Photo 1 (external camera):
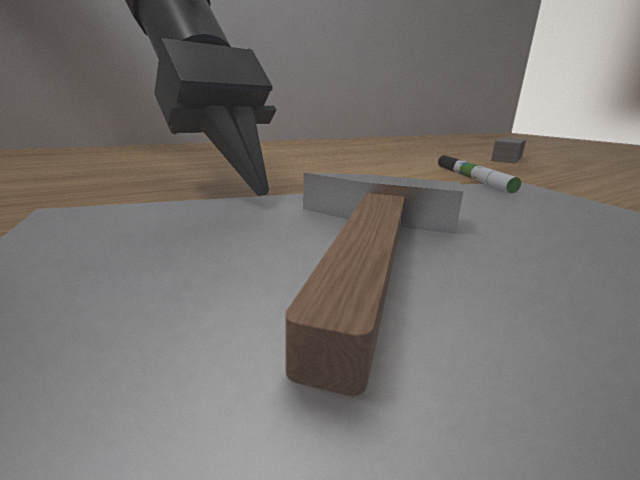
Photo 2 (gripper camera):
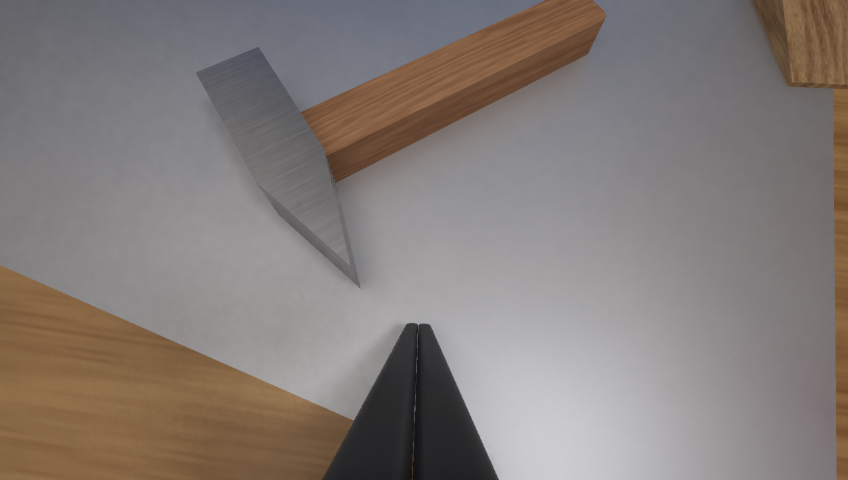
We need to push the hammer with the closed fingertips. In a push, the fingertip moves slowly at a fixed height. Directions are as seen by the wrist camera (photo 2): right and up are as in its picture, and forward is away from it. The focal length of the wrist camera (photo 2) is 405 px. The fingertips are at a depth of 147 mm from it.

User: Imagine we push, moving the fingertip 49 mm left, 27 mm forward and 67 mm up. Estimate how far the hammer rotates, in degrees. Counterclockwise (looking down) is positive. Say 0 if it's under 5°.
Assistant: -27
